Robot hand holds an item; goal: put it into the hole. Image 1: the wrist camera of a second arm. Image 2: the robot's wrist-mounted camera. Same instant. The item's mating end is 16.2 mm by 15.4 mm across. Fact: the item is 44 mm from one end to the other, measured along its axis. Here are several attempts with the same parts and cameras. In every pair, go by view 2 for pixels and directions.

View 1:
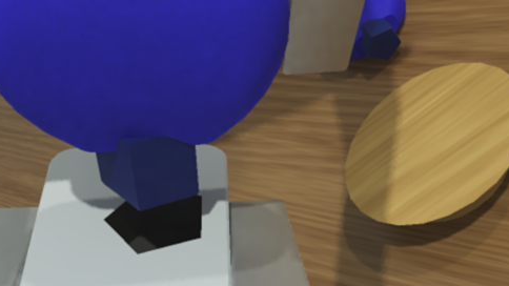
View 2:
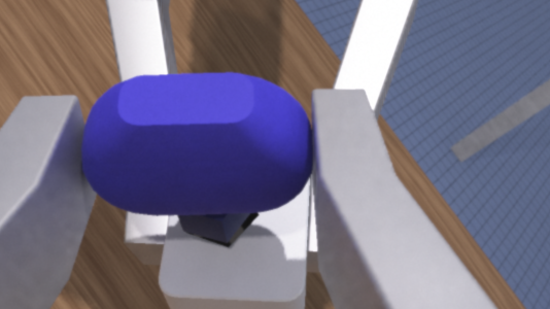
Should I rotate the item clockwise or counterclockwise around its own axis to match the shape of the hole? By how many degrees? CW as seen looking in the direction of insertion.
5° clockwise

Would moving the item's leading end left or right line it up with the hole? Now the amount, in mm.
0.8 mm right

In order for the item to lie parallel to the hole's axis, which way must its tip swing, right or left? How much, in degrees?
1° left
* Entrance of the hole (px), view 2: (220, 213)

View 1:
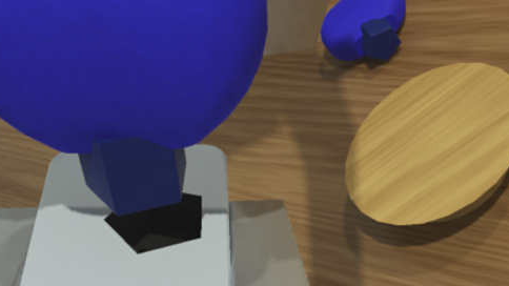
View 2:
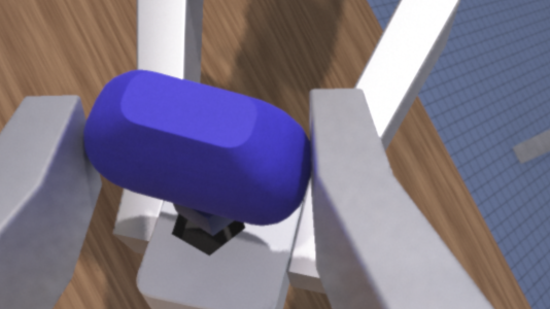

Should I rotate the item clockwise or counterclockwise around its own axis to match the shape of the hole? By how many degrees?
3° counterclockwise

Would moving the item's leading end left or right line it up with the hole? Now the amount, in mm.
2.2 mm left
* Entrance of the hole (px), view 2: (208, 219)

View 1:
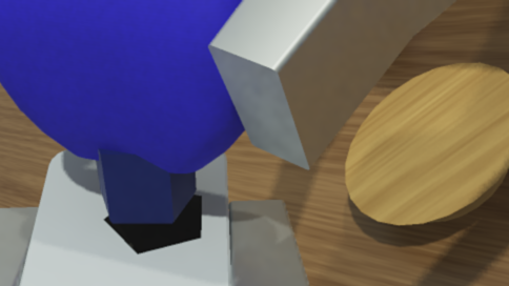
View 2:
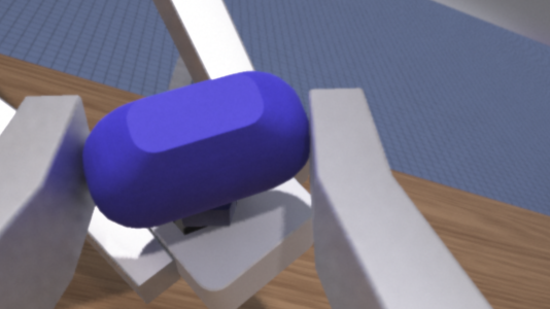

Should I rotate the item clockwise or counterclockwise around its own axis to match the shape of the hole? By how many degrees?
20° counterclockwise

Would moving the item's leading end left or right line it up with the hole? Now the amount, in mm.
2.3 mm left

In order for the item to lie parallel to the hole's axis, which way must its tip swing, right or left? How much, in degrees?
3° right
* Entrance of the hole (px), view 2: (196, 199)

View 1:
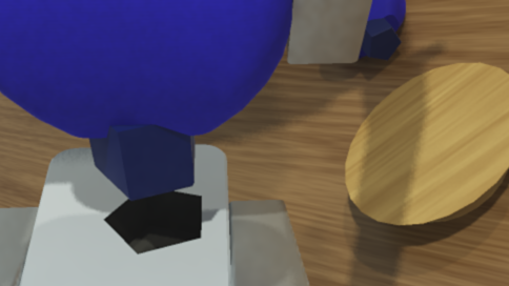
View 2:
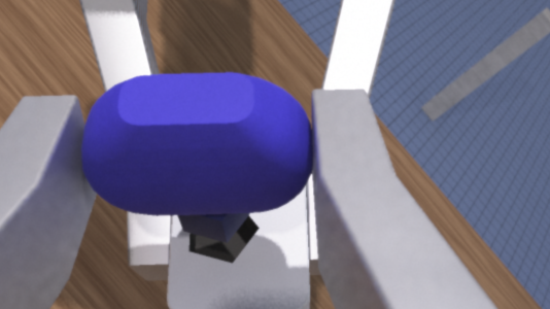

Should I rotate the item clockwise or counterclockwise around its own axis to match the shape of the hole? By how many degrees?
0°

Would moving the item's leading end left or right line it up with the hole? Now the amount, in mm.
0.0 mm

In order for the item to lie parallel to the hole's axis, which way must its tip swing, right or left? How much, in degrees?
0°
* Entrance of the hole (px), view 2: (221, 229)

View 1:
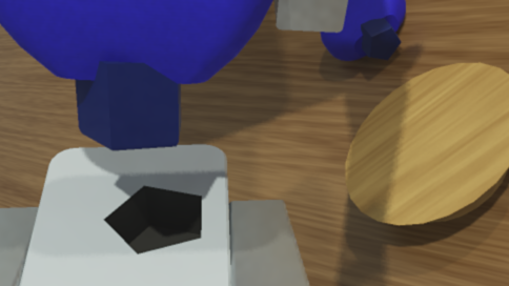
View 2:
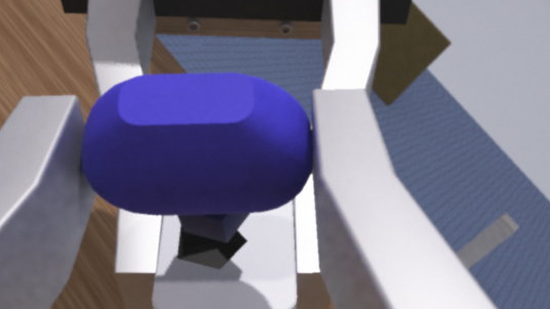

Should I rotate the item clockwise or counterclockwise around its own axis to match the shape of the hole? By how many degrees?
0°

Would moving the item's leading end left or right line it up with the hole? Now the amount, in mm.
1.8 mm left

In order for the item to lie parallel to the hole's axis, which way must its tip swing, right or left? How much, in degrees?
5° left
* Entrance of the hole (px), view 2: (209, 241)
